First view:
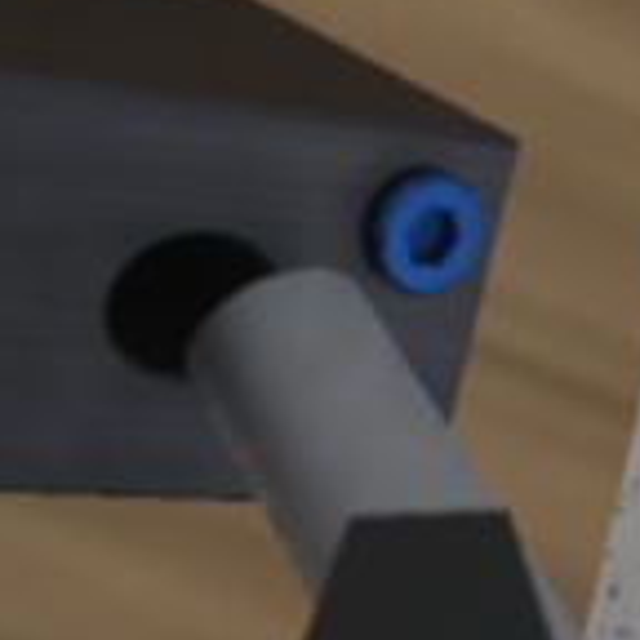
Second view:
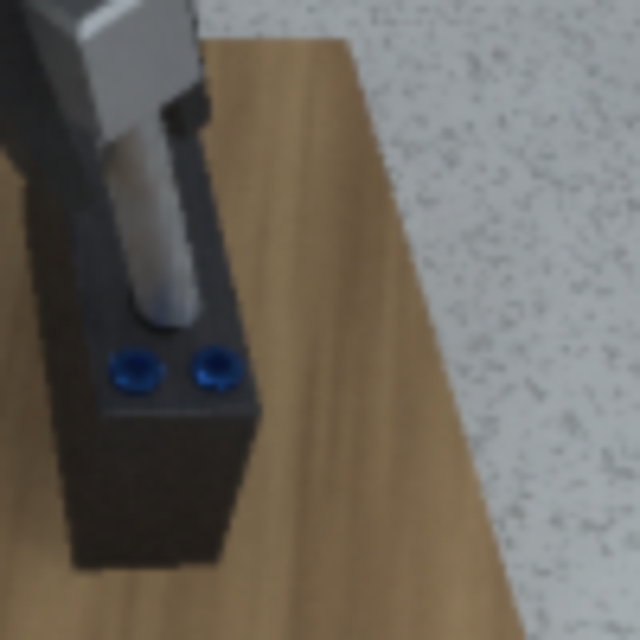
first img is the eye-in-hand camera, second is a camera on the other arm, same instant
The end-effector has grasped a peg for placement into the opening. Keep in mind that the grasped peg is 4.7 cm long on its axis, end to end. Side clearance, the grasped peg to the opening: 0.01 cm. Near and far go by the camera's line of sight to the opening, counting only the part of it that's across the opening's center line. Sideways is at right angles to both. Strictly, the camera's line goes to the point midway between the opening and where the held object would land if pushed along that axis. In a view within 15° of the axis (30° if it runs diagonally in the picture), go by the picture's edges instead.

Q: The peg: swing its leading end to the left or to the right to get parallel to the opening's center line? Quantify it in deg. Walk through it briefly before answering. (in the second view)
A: Leading end at (168, 302)
30 mm back along its center line: (122, 106)
If it were straight, that would be at (209, 97)
The difference has a component of 83.7 px to the left
At about 9.83 px/mm, that's 83.7 / 9.83 = 8.5 mm
Its tail end leans asin(8.5 / 30) = 16° that way, so its leading end points to the right
So: 16° left
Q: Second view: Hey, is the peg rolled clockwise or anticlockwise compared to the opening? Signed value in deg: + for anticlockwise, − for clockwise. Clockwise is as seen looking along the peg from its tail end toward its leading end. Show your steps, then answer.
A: Across its leading end, its midline runs from (146, 318) to (189, 286)
Matched to the opening, that would run from (141, 308) to (195, 296)
So it's rolled about 30° anticlockwise
So: 30
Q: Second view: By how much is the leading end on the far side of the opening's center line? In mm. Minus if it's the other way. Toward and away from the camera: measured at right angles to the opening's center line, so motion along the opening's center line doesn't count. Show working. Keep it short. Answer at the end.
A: The second view: leading end at (168, 302), opening at (160, 304)
The first view: leading end at (276, 332), opening at (195, 307)
Let g be the gap along the axis, d the offset away from the second view's camera, and s the offset to the right in the second view
s ≈ 0.9 mm
In the second view it looks 0.4 mm out along the axis: 0.69 g + 0.72 d = 0.4
In the first view it looks 3.7 mm out along the axis: 0.55 g - 0.82 d - 0.16 s = 3.7
Solving: g = 3.2 mm, d = -2.5 mm
So: -2.5
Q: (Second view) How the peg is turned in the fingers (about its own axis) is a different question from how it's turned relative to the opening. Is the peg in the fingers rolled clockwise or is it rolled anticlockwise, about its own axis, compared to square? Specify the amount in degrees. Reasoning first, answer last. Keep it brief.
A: Across its leading end, its midline runs from (146, 318) to (189, 286)
Square in the fingers, that would run from (146, 317) to (190, 286)
So it's rolled about 1° anticlockwise
So: 1° anticlockwise
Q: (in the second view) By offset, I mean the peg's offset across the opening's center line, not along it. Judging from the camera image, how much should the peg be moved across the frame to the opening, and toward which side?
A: 0.9 mm toward the left
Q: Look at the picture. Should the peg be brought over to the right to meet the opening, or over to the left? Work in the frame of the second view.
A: left
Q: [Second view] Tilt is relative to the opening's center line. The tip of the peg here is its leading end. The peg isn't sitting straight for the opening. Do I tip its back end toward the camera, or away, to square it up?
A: Away
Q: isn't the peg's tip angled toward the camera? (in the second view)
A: no
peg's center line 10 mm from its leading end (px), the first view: (361, 477)
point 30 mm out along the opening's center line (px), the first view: (550, 587)
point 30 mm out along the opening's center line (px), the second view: (199, 104)
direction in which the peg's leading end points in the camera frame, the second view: [0.20, 0.50, 0.84]
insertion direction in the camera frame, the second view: [-0.09, 0.53, 0.84]
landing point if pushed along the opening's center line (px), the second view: (164, 321)
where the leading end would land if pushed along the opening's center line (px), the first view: (244, 308)
